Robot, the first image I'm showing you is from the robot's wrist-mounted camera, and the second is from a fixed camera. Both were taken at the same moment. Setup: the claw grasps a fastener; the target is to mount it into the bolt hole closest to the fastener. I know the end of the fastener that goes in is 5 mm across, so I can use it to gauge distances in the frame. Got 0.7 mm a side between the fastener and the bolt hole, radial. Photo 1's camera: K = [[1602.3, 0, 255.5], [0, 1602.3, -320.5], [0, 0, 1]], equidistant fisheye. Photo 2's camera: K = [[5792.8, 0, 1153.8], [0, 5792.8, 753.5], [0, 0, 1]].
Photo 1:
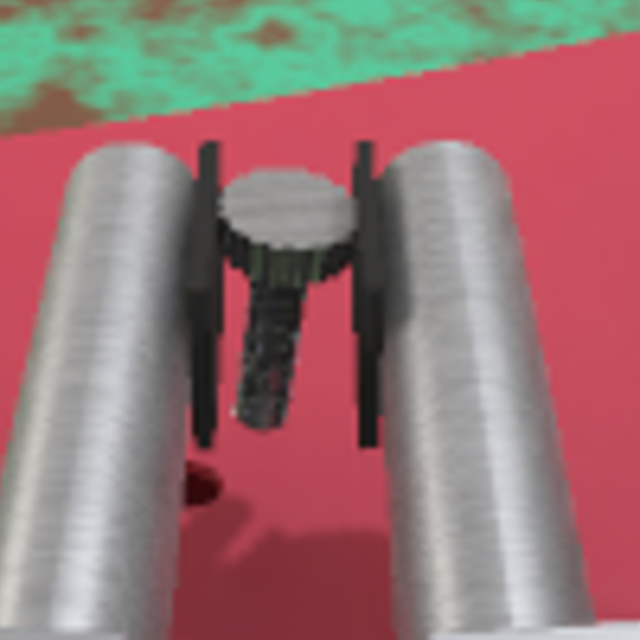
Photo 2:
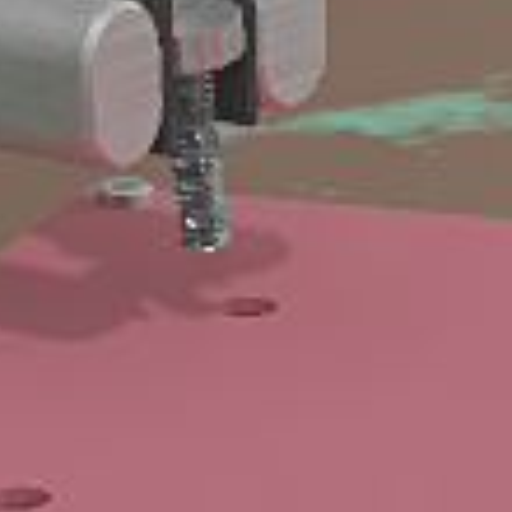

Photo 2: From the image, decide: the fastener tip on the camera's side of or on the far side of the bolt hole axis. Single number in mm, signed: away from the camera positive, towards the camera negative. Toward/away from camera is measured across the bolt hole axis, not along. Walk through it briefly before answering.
Photo 2: tip at (205, 241), bolt hole at (246, 307)
Photo 1: tip at (260, 415), bolt hole at (188, 484)
Let g be the gap along the axis, d the offset away from photo 2's camera, and s the offset to the right in photo 2
s ≈ -3.7 mm
In photo 2 it looks 6.5 mm out along the axis: 0.95 g + 0.3 d = 6.5
In photo 1 it looks 6.8 mm across the axis (right is positive): -0.84 d - 0.54 s = 6.8
Solving: g = 8.6 mm, d = -5.7 mm
=> -5.7
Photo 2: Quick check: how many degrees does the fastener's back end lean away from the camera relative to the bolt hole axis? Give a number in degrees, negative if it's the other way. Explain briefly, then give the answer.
If it were straight, the fastener would be seen about 73° from end-on
It's seen about 68° from end-on
Its back end leans 73 - 68 = 5° towards the camera, so its tip points away from the camera
=> -5
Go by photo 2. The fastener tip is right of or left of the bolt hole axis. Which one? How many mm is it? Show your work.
Tip at (205, 241), bolt hole at (246, 307)
Gap along the axis ≈ 8.6 mm
Pushed straight in, it lands at (208, 325)
Its miss has a component of 37.8 px left
Scale that way ≈ 10.13 px/mm
Offset = 37.8 / 10.13 = 3.7 mm
=> 3.7 mm left
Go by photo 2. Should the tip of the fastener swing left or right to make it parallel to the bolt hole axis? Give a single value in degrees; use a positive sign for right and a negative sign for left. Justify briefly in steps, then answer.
Tip at (205, 241)
20 mm back along its center line: (183, 51)
If it were straight, that would be at (198, 44)
The difference has a component of 15.8 px left
At about 10.4 px/mm, that's 15.8 / 10.4 = 1.5 mm
Its back end leans asin(1.5 / 20) = 4° that way, so its tip points right
=> -4
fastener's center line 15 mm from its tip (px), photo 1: (278, 289)
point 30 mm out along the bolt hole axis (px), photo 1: (174, 232)
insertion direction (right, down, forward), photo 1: [0.02, 0.96, 0.27]
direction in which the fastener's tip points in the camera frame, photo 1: [-0.10, 0.96, 0.28]
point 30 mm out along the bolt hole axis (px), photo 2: (236, 15)
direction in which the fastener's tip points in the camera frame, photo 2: [0.03, 0.89, 0.46]
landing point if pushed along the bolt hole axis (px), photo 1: (262, 481)
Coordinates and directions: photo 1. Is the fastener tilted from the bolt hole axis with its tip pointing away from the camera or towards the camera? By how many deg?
1° away
